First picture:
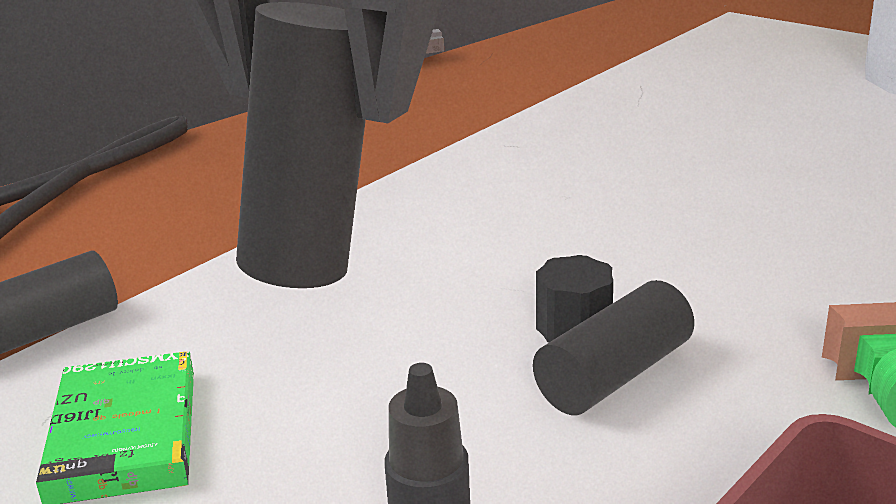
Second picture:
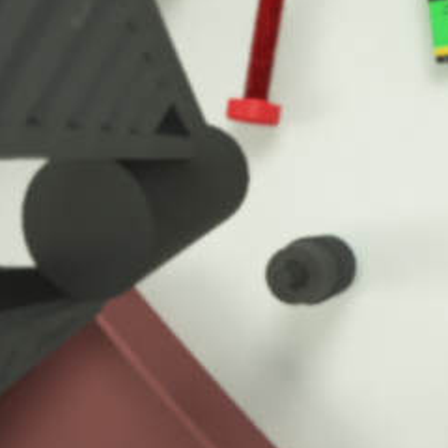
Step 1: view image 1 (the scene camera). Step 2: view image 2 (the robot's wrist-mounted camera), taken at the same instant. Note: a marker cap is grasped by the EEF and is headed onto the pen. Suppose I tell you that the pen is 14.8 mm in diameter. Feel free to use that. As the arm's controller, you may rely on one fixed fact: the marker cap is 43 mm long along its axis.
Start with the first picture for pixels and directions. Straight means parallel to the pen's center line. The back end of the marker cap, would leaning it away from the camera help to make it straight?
No
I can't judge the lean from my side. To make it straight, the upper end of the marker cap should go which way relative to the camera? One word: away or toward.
toward
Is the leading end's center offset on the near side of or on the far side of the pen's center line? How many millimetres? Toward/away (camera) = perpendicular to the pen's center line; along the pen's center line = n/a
near side, 5.3 mm
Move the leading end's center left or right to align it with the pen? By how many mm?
right, 21.2 mm
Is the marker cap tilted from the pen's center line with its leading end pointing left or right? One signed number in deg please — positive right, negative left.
-11.4
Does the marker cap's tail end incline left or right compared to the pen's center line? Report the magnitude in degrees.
right, 11.4°
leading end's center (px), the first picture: [292, 265]
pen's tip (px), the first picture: [420, 369]
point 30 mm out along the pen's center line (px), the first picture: [411, 227]
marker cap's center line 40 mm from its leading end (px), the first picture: [315, 33]
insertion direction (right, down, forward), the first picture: [0.04, 0.88, 0.47]
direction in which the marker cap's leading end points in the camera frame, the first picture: [-0.15, 0.92, 0.38]
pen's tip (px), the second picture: [281, 279]
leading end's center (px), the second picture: [199, 175]
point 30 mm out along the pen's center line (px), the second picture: [227, 295]
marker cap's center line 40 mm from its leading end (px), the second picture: [94, 222]
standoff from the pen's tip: 27.6 mm
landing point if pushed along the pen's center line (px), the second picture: [253, 181]
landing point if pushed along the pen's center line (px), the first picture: [308, 397]
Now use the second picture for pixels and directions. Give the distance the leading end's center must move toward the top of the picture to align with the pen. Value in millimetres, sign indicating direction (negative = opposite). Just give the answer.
-21.3
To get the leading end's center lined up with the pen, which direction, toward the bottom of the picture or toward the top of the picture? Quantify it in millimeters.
down, 21.3 mm
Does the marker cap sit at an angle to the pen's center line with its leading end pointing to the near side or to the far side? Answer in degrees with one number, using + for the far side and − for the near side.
4.1
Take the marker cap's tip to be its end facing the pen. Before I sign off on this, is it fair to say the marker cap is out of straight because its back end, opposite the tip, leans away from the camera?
No
